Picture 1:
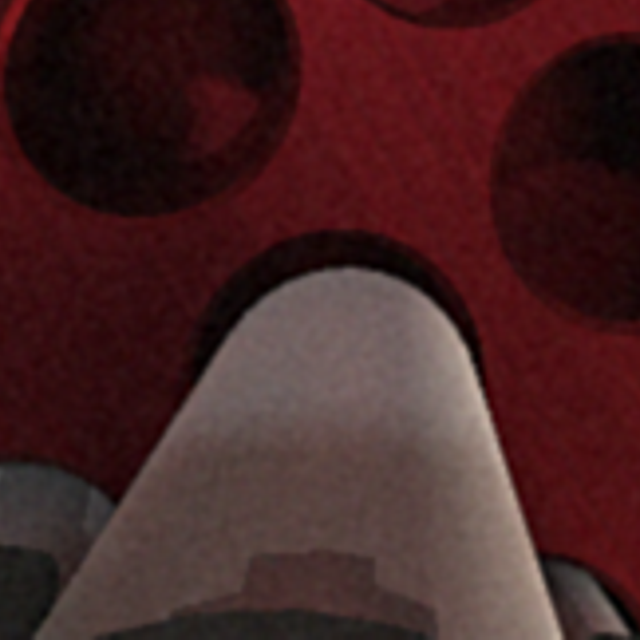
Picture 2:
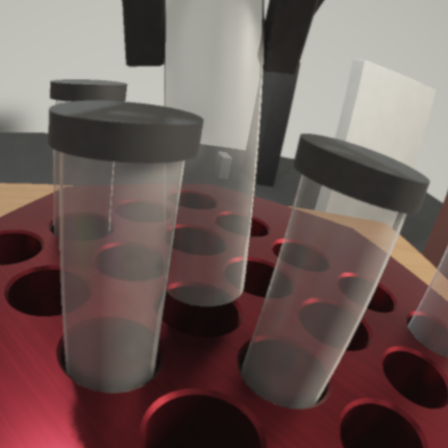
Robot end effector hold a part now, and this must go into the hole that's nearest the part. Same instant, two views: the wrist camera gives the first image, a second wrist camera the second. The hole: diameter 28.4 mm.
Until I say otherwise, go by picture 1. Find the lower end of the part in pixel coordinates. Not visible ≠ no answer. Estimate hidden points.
(341, 414)
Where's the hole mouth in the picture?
(333, 391)
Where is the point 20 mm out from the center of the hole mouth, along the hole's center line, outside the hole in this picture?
(352, 449)
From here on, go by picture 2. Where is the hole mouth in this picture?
(198, 307)
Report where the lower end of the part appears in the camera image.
(203, 286)
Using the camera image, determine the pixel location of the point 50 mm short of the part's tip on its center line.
(211, 127)
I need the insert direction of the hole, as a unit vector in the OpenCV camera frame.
[-0.13, 0.82, 0.56]
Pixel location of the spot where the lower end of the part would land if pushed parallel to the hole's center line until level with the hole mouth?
(199, 307)
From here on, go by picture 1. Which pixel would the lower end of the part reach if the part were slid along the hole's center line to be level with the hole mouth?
(334, 391)
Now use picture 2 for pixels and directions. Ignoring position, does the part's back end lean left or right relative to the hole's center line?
left
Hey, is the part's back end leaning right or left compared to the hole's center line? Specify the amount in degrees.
left, 7°
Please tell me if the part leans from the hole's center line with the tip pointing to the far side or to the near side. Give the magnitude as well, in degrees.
near side, 1°
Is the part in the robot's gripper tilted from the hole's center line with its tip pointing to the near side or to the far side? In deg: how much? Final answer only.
near side, 1°
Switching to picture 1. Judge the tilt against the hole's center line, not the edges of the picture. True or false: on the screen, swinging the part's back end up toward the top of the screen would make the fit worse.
True
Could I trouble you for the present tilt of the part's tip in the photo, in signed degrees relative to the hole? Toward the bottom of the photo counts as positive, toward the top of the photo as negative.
+3°
